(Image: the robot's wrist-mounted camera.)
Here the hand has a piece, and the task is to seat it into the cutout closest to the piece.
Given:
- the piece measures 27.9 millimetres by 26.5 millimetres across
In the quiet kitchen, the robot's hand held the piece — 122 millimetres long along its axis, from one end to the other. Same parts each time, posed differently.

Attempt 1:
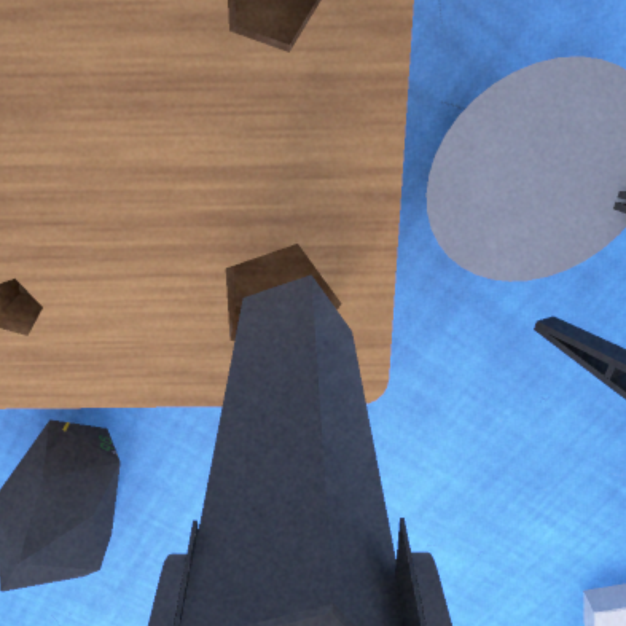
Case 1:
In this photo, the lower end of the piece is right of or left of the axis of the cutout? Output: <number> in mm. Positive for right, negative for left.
+4
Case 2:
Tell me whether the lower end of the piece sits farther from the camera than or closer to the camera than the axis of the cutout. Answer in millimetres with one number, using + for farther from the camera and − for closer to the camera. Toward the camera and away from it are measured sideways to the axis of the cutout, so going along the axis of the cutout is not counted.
+2
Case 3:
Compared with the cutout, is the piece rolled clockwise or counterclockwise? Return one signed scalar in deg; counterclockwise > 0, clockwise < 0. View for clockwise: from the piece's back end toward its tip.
0
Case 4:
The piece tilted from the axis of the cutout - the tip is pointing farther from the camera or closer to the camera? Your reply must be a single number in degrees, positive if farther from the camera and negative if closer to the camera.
+2

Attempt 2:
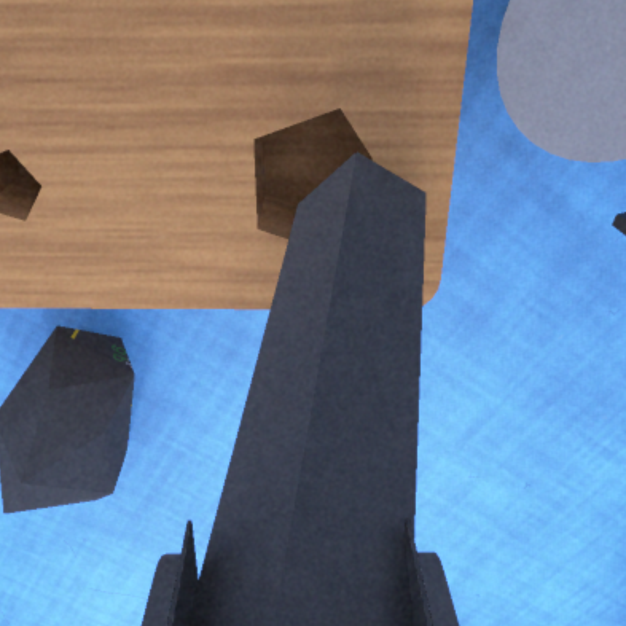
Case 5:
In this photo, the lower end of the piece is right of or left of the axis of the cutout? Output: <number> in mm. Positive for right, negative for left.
+10
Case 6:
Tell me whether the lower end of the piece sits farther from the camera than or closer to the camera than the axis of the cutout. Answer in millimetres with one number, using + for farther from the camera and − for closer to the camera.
+6
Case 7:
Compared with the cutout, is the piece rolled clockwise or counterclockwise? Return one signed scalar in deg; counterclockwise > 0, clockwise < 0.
+25
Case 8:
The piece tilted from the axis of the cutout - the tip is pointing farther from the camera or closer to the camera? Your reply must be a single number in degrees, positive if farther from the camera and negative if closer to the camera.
-9

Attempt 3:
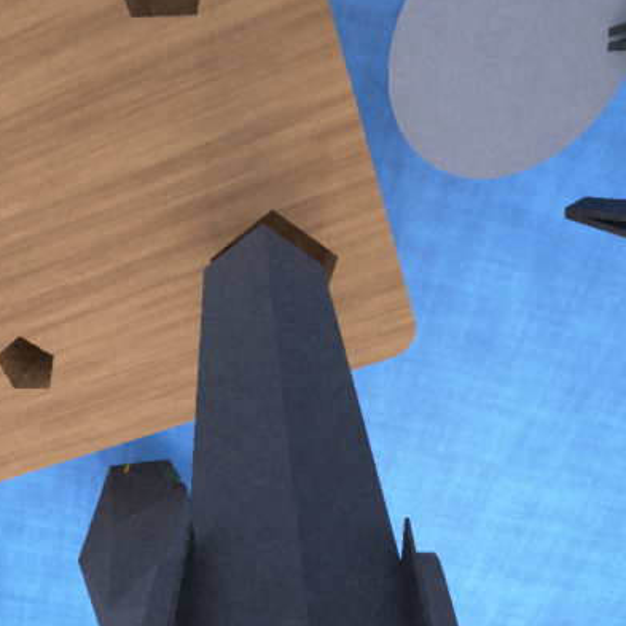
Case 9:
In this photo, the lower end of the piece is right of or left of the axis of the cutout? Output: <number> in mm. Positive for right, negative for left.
-2
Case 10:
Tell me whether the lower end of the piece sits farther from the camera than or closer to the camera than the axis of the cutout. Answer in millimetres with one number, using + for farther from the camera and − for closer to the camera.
0
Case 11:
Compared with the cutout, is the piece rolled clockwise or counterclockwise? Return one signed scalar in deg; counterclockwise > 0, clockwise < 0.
-2
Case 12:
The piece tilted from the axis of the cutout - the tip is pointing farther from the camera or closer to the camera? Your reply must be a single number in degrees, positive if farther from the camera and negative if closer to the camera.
-4

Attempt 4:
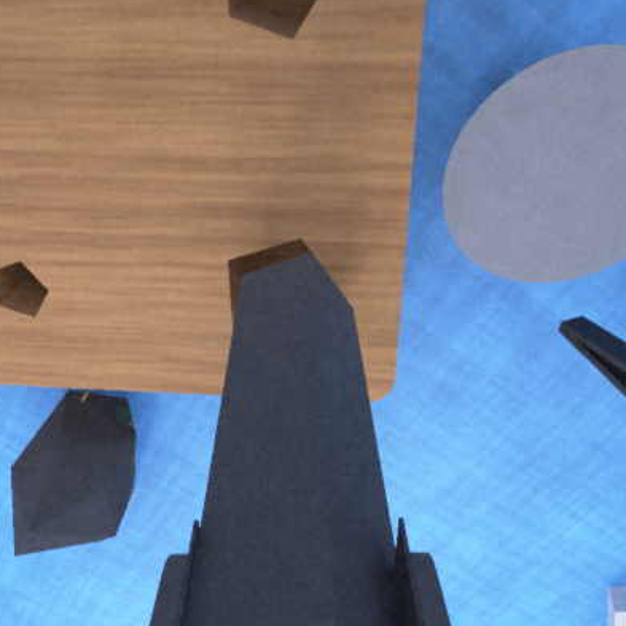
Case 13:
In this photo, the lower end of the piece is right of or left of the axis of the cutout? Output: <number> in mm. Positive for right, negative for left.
+3
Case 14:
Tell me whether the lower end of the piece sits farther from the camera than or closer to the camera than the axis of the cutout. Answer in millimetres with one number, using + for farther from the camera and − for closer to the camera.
-2
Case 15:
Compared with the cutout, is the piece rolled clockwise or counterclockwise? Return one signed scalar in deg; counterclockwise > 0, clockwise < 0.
0
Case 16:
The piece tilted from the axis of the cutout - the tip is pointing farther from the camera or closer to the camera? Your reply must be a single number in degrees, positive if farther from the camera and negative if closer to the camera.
+6
